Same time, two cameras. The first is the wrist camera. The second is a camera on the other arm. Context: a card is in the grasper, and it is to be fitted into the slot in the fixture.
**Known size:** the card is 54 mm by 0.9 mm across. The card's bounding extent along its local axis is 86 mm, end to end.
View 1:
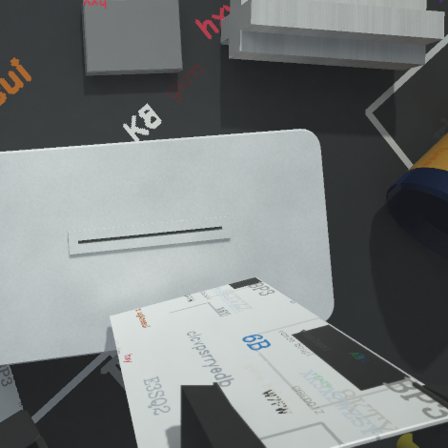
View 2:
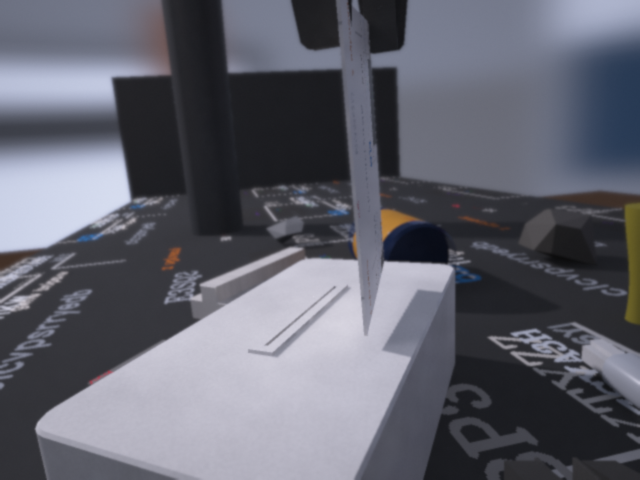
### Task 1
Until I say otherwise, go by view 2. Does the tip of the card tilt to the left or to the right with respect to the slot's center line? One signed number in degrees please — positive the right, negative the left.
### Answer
+2

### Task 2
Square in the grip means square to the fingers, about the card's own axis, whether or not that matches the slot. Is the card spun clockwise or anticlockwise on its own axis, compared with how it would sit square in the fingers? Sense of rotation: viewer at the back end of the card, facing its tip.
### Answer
anticlockwise

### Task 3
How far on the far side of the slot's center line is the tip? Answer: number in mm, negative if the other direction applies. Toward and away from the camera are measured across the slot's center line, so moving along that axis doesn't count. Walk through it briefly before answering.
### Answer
View 2: tip at (375, 293), slot at (306, 311)
View 1: tip at (183, 297), slot at (151, 235)
Let g be the gap along the axis, d the offset away from view 2's camera, and s the offset to the right in view 2
s ≈ 23.8 mm
In view 2 it looks 3.8 mm out along the axis: 0.93 g + 0.36 d - 0.03 s = 3.8
In view 1 it looks 14.6 mm across the axis (down is positive): -0.81 d + 0.58 s = 14.6
Solving: g = 5.2 mm, d = -1.0 mm
Final answer: -1.0

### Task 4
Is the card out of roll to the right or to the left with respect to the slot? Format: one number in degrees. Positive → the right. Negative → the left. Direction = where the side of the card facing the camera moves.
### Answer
+10

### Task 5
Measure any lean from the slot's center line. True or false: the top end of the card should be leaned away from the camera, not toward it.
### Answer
True
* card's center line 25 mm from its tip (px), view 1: (202, 322)
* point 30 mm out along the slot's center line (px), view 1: (179, 249)
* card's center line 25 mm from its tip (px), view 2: (370, 222)
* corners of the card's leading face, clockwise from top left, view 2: (381, 264), (383, 264), (367, 333), (364, 333)
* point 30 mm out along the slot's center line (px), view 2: (299, 225)
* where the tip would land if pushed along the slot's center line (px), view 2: (376, 308)
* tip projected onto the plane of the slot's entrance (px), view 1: (178, 293)
